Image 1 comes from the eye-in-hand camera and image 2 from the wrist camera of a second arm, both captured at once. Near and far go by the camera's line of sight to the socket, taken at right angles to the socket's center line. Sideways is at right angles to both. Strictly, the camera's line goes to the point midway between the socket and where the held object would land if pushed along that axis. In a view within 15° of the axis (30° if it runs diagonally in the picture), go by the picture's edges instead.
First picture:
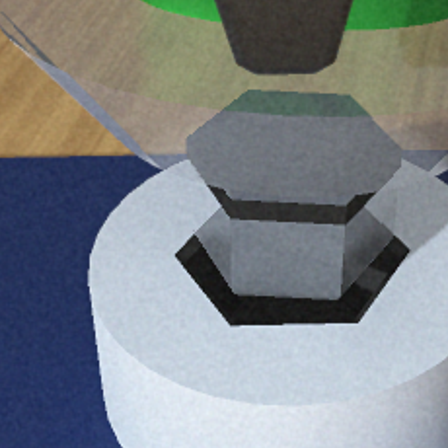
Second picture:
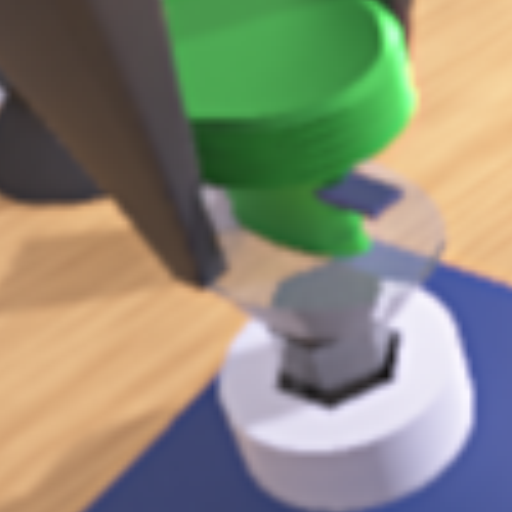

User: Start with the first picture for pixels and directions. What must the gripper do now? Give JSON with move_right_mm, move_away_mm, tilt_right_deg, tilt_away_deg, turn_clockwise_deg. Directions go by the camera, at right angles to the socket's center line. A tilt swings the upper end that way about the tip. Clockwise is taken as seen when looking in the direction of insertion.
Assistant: {"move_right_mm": 0.1, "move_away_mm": 0.4, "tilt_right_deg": -2, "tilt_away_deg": 2, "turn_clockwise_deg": -4}
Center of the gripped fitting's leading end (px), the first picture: (291, 238)
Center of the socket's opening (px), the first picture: (292, 252)
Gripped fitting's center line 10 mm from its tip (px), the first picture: (293, 158)
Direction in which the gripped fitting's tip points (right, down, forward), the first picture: [-0.04, 0.84, 0.54]
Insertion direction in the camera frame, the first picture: [0.00, 0.85, 0.52]
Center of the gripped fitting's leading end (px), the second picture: (338, 350)
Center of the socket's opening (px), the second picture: (339, 360)
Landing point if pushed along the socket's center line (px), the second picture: (341, 358)
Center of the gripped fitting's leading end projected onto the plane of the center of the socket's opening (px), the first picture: (291, 254)
